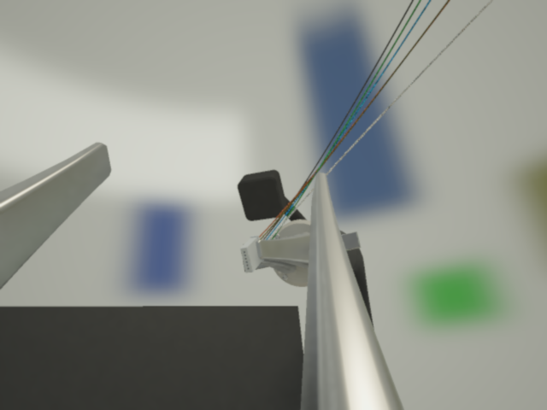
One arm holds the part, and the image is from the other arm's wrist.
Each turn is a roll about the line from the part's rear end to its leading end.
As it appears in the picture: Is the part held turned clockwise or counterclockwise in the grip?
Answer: clockwise
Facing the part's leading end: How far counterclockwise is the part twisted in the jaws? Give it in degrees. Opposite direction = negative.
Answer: -6
